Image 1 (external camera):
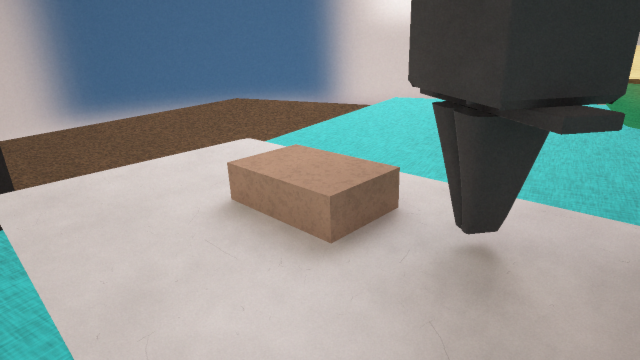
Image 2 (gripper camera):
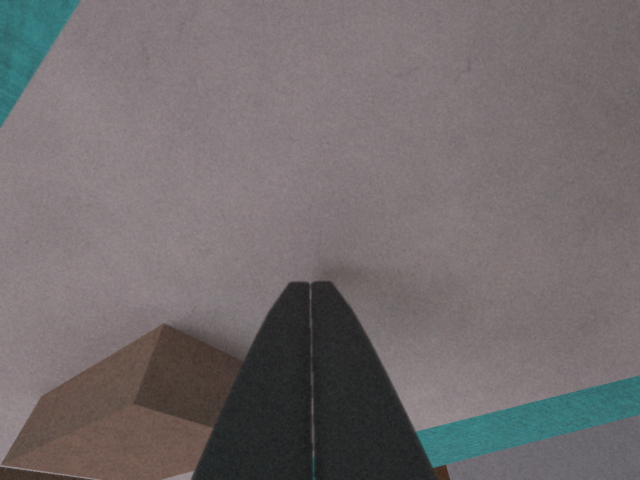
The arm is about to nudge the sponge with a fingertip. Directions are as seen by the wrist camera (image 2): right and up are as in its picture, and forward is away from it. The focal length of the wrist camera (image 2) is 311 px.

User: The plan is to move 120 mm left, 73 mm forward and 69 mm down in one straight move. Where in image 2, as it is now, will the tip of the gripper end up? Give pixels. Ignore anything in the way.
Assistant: [91, 400]

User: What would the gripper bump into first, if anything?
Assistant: The sponge

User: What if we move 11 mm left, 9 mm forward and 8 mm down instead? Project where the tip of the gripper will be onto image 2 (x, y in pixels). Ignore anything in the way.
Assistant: [277, 316]
